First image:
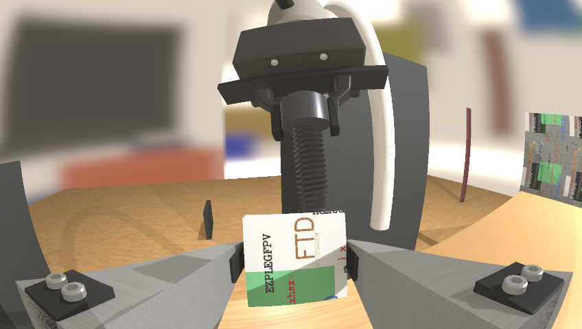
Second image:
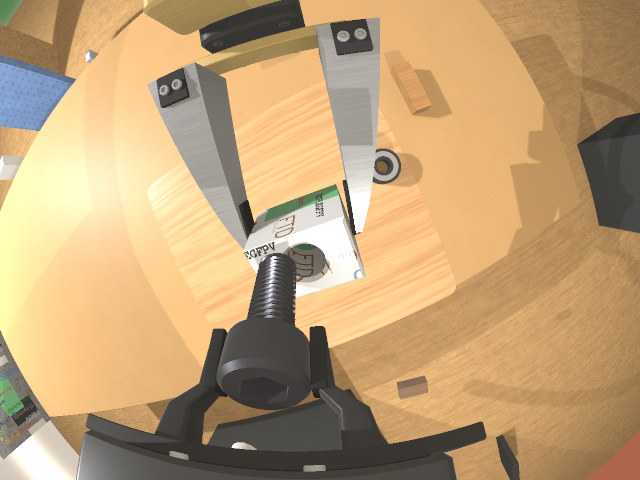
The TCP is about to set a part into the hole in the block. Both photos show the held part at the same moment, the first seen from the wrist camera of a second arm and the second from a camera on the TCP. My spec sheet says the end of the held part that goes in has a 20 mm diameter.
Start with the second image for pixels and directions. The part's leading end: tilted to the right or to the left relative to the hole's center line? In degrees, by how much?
left, 1°

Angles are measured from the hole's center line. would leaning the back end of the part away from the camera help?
yes

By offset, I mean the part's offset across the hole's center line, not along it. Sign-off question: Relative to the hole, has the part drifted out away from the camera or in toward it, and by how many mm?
Out away from the camera, 5 mm

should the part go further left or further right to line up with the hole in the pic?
further right

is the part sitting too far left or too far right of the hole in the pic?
too far left
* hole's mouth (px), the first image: [290, 213]
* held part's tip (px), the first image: [314, 211]
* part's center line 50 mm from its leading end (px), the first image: [306, 131]
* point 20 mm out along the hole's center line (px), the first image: [288, 180]
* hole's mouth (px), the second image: [305, 263]
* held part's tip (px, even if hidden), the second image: [277, 268]
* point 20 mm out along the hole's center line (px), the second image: [304, 288]
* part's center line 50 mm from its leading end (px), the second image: [268, 341]
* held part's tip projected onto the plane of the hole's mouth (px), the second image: [278, 267]
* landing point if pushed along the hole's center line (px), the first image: [314, 212]
